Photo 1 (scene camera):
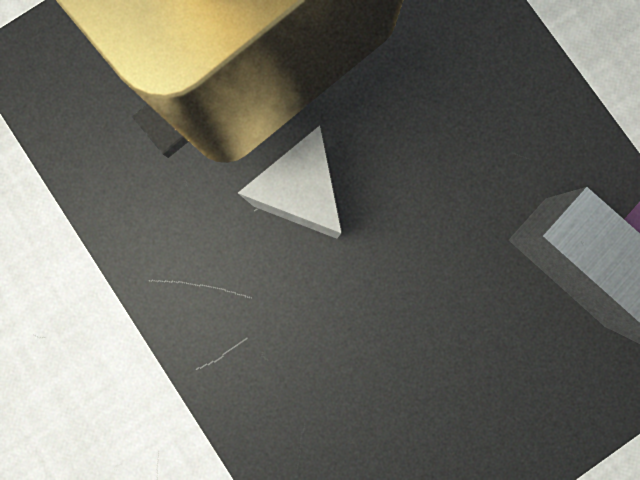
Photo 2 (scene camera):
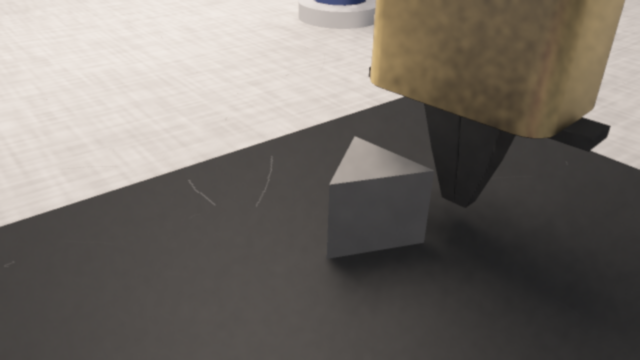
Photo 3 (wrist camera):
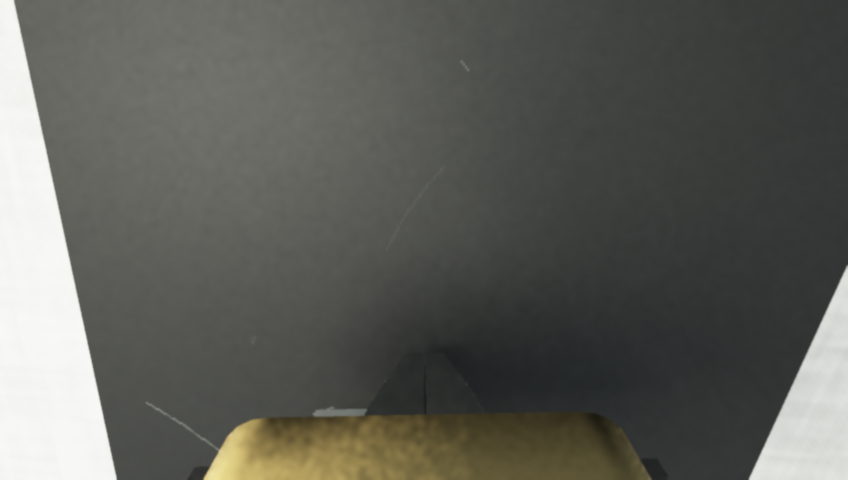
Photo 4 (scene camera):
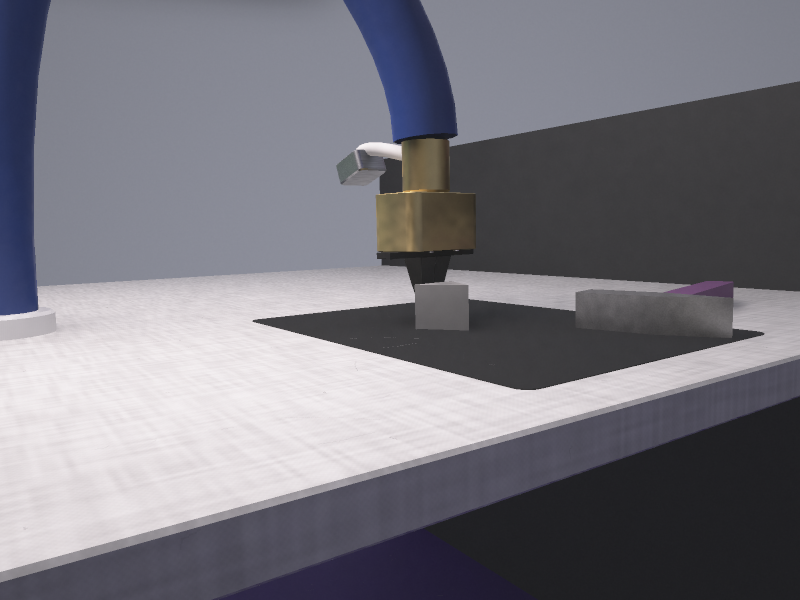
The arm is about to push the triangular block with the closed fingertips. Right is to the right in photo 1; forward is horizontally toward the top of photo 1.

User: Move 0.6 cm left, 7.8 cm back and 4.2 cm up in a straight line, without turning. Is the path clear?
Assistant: No
